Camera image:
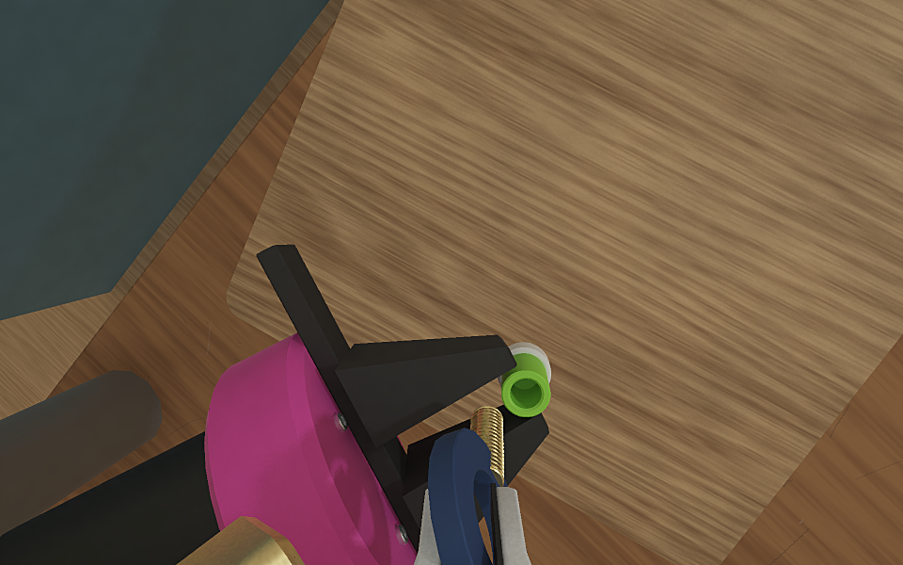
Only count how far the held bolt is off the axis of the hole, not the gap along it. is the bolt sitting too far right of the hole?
no
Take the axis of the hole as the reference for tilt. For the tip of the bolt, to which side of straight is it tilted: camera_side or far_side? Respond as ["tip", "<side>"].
["tip", "camera_side"]
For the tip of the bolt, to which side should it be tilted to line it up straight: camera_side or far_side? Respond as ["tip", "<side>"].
["tip", "far_side"]
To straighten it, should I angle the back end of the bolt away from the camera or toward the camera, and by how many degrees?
Toward the camera, 12 degrees
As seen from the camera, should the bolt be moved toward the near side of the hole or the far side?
near
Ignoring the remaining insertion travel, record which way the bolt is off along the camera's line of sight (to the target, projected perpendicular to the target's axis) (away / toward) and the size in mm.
Away, 1.0 mm
